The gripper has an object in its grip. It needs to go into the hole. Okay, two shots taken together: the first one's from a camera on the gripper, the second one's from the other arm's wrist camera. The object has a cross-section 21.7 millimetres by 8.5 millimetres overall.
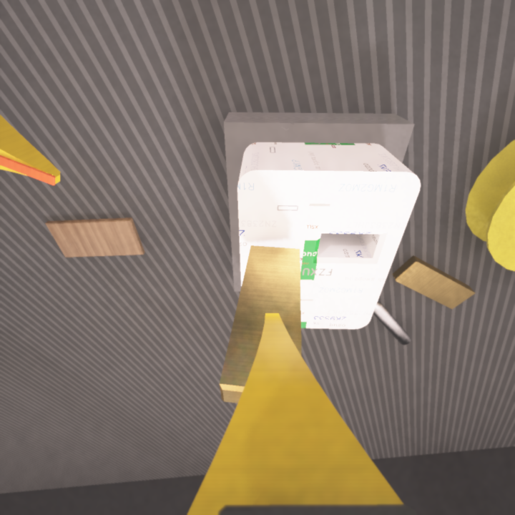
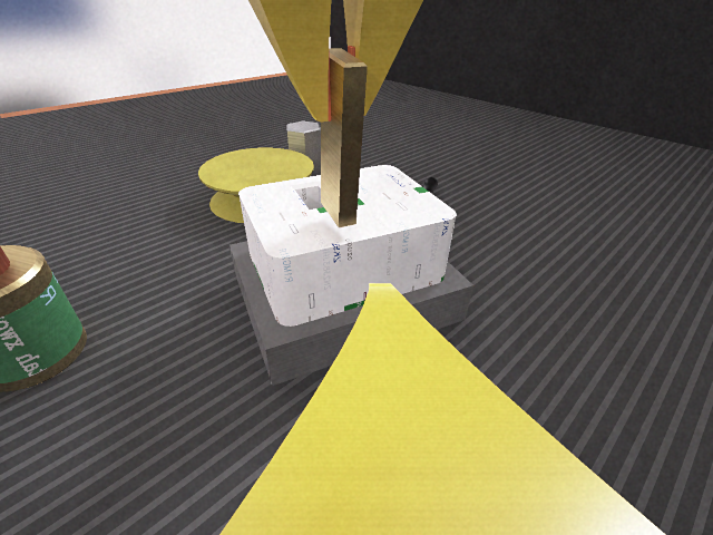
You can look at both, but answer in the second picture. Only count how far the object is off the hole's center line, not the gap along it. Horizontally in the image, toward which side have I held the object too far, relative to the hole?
The right.

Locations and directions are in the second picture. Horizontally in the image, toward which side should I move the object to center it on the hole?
The left.

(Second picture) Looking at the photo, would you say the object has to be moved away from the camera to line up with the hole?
Yes

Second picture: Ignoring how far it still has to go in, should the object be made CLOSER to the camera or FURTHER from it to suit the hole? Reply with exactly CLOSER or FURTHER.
FURTHER

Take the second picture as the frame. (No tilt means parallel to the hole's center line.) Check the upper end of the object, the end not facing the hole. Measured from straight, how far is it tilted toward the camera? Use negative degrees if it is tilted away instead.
5°

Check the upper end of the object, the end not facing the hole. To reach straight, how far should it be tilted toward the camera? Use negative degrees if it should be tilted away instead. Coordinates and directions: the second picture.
-5°

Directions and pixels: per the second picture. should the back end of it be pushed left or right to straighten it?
left
